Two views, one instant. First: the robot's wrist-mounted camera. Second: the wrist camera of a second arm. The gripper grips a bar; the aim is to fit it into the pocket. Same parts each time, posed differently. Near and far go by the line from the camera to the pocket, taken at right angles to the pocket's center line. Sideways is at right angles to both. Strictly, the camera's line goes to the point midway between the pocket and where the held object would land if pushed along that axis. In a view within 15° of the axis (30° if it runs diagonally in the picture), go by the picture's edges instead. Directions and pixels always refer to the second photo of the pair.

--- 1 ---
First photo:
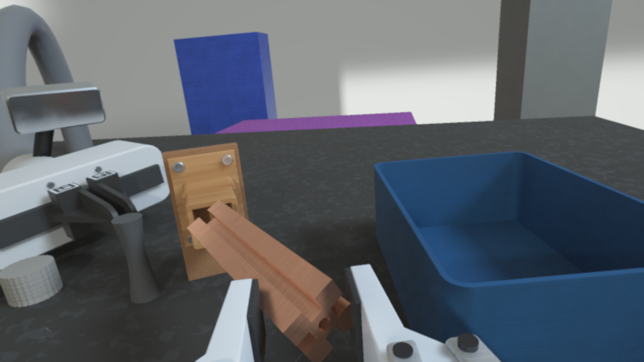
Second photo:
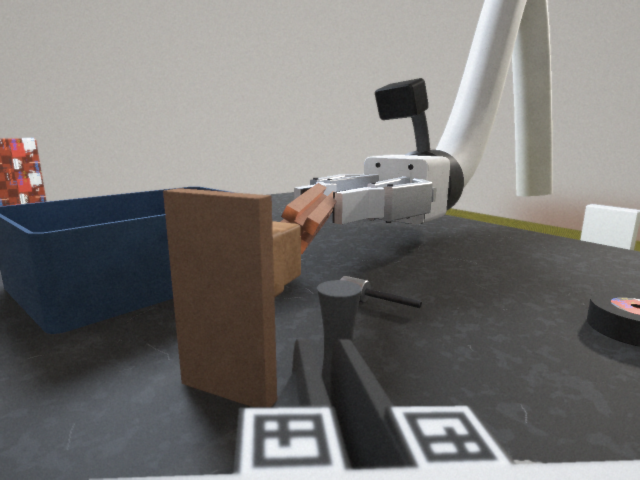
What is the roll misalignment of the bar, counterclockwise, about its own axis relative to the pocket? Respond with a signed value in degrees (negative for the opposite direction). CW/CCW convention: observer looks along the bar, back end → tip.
29

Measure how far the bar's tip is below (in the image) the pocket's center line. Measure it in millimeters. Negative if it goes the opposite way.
-4.5

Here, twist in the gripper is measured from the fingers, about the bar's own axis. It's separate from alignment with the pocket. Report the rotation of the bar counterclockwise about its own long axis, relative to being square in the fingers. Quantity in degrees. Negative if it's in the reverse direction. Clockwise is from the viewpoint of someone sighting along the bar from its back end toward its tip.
29

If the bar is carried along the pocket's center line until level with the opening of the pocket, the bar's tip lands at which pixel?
x=277, y=237

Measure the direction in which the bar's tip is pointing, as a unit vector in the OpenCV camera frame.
[-0.17, 0.26, -0.95]

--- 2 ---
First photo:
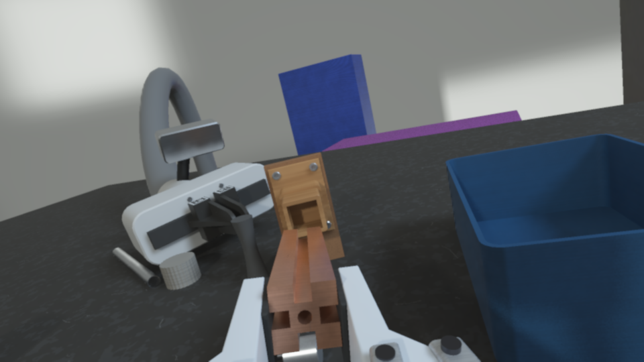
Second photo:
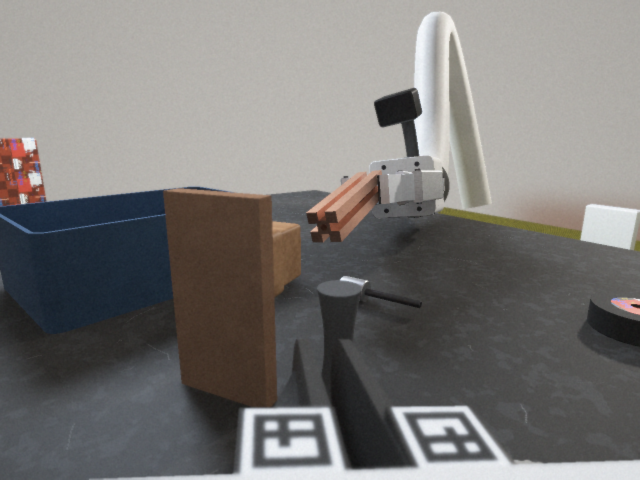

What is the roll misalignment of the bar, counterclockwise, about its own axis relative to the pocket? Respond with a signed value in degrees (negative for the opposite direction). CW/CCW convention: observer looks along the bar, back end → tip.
-8

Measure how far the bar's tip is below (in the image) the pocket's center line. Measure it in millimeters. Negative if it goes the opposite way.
1.1

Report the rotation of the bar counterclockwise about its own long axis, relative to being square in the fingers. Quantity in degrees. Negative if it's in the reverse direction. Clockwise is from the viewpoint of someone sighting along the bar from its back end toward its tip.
0

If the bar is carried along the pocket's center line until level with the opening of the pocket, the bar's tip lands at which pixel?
x=281, y=248

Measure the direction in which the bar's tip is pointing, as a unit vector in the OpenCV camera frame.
[-0.40, 0.39, -0.83]

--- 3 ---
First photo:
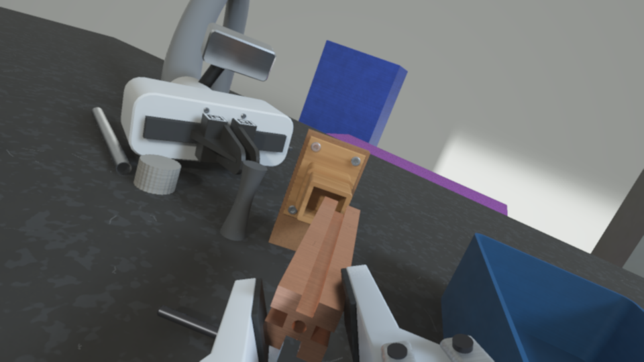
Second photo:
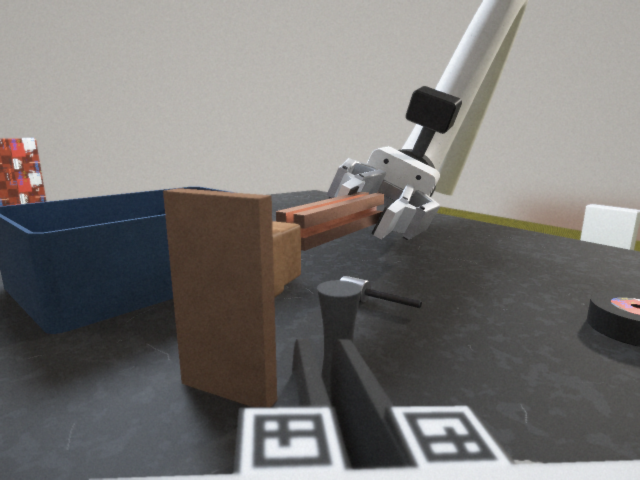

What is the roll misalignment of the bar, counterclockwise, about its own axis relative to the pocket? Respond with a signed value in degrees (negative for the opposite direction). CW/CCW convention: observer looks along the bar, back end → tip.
0

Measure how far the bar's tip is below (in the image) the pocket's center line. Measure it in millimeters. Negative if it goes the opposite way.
-5.3

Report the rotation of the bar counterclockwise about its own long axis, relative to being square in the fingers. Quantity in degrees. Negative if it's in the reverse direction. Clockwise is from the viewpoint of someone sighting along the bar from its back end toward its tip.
-25

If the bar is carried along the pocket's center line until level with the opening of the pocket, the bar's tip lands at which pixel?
x=268, y=240

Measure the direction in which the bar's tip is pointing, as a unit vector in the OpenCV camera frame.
[-0.57, 0.21, -0.80]

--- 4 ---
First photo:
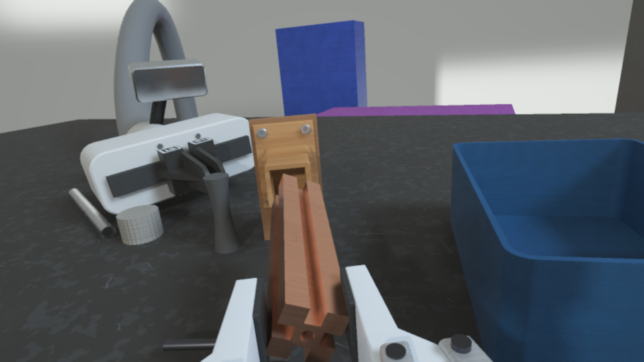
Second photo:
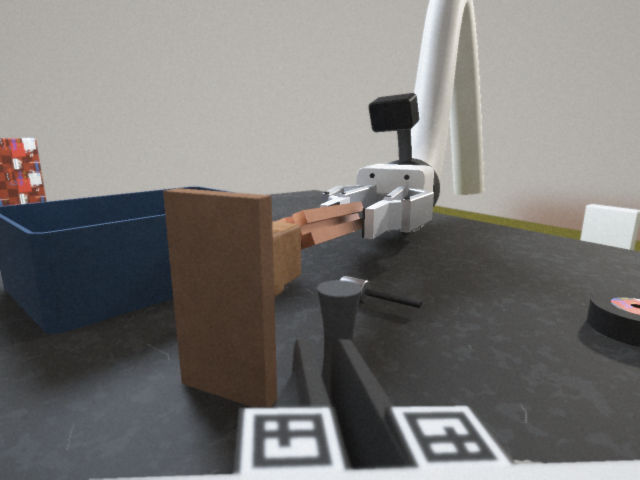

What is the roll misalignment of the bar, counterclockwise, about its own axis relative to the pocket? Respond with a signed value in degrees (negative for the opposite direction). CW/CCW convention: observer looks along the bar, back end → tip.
-24

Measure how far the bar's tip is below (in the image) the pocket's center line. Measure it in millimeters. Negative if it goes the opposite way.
-3.2

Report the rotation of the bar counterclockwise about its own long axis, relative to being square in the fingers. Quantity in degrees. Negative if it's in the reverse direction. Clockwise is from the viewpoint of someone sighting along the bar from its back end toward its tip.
-24

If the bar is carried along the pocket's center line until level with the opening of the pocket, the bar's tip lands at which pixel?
x=271, y=243

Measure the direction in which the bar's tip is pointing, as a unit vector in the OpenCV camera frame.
[-0.42, 0.14, -0.90]

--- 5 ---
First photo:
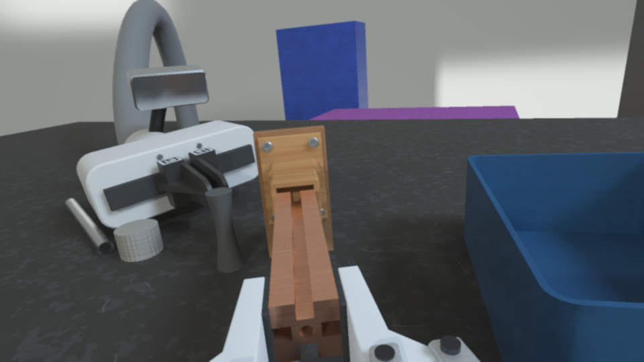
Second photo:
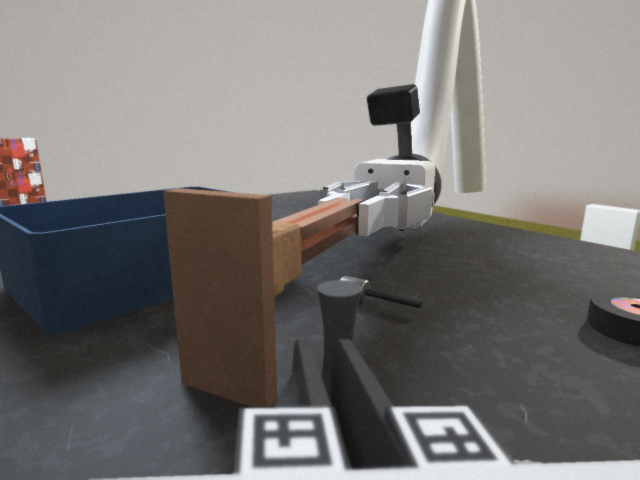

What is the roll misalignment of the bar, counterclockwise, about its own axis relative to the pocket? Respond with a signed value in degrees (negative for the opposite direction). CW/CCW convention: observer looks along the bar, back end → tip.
0

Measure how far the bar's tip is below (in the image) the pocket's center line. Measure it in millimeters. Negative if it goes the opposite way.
0.0

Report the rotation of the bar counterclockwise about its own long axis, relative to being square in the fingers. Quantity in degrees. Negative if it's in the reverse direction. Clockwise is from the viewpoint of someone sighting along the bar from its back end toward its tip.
0

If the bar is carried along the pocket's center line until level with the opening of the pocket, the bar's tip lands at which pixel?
x=277, y=247

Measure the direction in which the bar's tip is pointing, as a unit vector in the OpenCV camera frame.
[-0.42, 0.23, -0.88]
